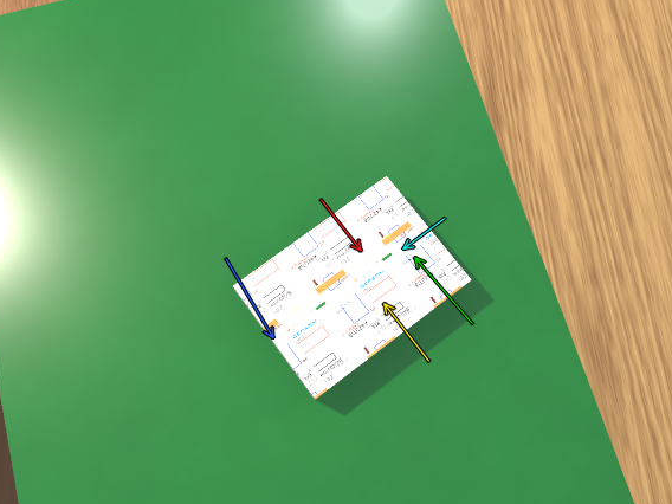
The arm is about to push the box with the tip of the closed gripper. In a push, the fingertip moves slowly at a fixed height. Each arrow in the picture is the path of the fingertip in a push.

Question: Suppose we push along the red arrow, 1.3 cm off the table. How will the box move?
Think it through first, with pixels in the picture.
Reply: The push goes from [321, 199] to [360, 250].
In the picture, it goes mostly down.
The center of mass is at [351, 286].
The push's line passes right of the center of mass.
Pushing down, right of the center of mass, turns it clockwise.
Answer: It slides, and turns clockwise by about 20° (seen from above).
